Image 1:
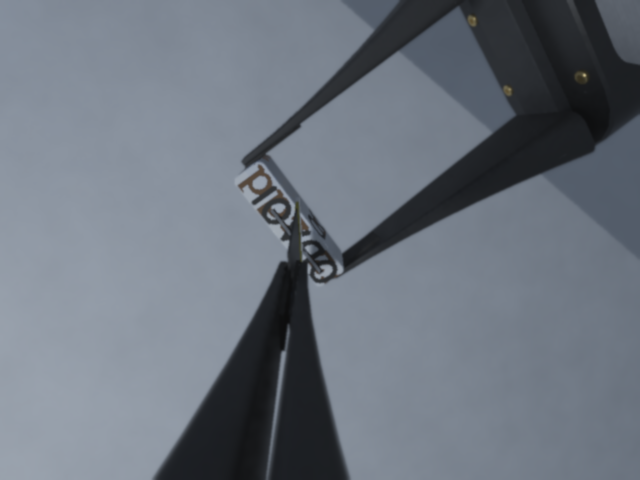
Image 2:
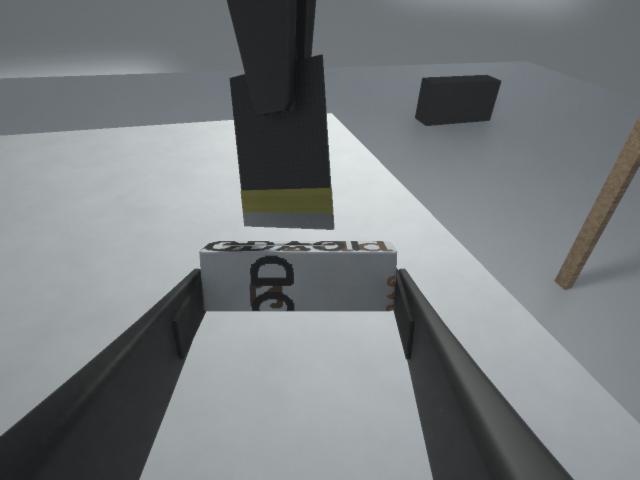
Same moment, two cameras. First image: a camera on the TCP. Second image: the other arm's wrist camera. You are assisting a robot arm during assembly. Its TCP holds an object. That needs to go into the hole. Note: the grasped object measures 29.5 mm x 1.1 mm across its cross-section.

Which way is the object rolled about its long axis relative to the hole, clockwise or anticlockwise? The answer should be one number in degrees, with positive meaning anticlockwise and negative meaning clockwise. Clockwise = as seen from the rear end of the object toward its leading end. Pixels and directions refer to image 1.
-34
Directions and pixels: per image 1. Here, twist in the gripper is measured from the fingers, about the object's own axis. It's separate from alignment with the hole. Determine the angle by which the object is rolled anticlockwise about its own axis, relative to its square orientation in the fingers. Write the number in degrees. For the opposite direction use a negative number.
2
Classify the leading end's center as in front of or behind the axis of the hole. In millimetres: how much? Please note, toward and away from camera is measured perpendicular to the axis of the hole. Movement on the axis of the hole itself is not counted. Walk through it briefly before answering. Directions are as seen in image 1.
Image 1: leading end at [300, 237], hole at [297, 242]
Image 2: leading end at [285, 227], hole at [278, 244]
Let g be the gap along the axis, d the offset away from image 1's camera, and s the offset to the right in image 1
s ≈ 0.6 mm
In image 1 it looks -1.9 mm out along the axis: 0.37 g + 0.93 d - 0.01 s = -1.9
In image 2 it looks 4.4 mm out along the axis: 0.97 g + 0.19 d - 0.15 s = 4.4
Solving: g = 5.5 mm, d = -4.2 mm
=> 4.2 mm in front
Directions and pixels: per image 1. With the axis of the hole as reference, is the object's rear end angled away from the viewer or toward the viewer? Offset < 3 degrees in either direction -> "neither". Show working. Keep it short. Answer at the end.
If it were straight, the object would be seen about 21° from end-on
It's seen about 26° from end-on
Its rear end leans 26 - 21 = 5° away from the viewer, so its leading end points toward the viewer
=> Away
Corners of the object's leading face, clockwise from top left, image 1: [296, 197], [299, 197], [303, 273], [300, 273]
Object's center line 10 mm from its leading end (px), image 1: [298, 250]
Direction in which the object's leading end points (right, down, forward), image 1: [-0.01, -0.43, 0.90]
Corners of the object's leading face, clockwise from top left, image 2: [244, 226], [247, 225], [333, 229], [331, 229]
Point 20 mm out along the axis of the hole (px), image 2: [276, 170]
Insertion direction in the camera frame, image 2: [0.00, 0.97, 0.23]
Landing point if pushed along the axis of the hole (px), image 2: [286, 247]
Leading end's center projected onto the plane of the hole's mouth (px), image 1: [301, 232]
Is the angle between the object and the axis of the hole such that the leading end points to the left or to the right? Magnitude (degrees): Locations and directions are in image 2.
3 degrees right
